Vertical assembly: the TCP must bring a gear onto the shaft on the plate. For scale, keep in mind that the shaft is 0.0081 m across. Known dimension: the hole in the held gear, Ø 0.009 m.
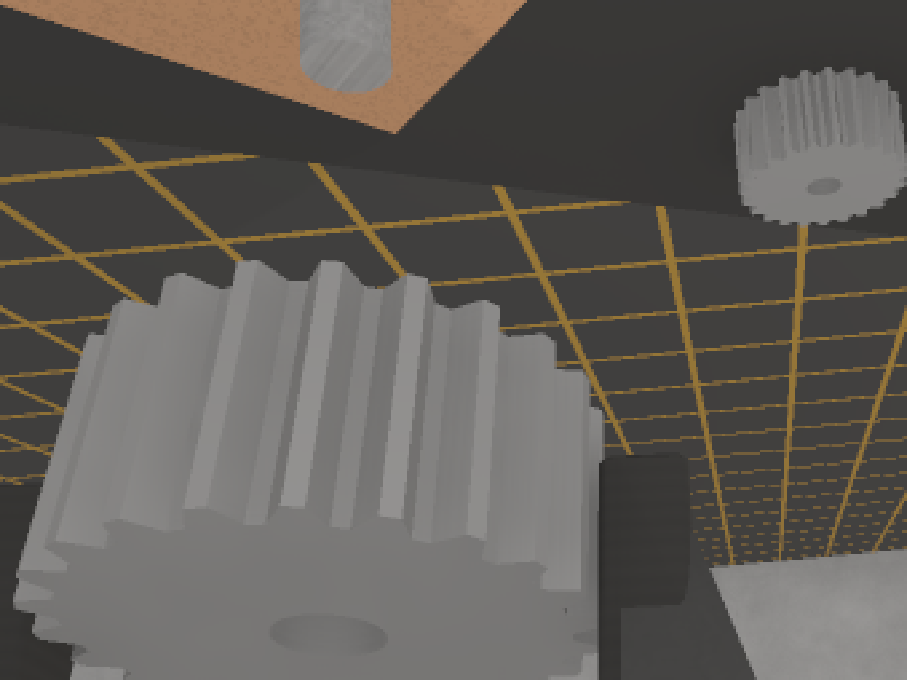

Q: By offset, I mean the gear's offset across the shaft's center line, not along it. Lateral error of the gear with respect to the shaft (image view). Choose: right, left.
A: Right
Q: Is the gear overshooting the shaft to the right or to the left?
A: right
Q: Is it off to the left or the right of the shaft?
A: right
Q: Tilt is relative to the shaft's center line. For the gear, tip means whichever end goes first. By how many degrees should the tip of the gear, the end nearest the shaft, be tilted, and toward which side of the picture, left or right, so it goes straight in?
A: 7° to the left
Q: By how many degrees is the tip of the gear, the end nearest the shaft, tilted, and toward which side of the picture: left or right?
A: 7° to the right
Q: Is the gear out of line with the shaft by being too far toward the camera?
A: No
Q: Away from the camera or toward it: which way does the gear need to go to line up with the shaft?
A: toward
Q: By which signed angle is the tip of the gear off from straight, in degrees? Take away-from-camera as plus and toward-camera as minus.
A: +15°
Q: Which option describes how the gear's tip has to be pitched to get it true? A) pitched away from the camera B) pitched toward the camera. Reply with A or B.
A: B
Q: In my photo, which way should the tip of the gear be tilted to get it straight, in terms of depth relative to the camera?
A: Toward the camera
